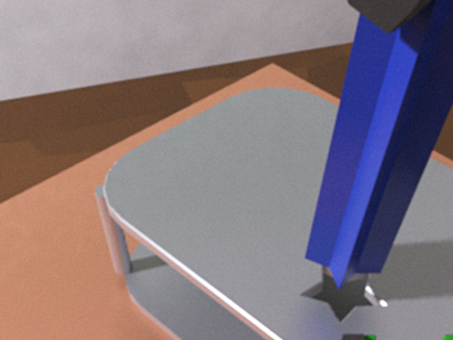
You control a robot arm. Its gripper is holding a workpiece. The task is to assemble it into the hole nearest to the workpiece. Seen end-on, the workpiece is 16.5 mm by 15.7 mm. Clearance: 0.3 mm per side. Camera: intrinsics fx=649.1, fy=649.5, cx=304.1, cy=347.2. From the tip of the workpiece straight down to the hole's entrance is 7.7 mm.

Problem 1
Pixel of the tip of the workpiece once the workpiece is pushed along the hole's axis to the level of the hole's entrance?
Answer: (340, 280)

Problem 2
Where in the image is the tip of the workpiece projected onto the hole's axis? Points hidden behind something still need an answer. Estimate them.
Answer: (347, 265)

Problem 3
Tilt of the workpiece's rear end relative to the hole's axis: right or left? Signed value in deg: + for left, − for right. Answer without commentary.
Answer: -6

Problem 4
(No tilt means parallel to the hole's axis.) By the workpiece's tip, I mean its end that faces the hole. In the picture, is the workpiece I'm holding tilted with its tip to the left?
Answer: Yes

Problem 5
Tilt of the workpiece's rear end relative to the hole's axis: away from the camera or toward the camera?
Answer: Toward

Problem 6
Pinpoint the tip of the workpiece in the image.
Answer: (344, 255)

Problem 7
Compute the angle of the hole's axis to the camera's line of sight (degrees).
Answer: 43

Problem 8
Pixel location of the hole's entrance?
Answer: (343, 289)

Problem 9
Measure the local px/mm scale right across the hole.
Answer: 4.5

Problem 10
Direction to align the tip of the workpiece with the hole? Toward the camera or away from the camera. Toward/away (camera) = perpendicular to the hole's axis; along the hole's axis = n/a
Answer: Toward

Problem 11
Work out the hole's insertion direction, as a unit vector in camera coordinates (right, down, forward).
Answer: [-0.05, 0.61, 0.79]

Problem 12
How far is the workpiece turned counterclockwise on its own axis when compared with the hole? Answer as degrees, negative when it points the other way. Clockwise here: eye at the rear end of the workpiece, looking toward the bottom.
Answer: -1

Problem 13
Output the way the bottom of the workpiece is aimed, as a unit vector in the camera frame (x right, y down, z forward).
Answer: [-0.13, 0.44, 0.89]

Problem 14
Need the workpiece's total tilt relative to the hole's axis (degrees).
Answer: 12
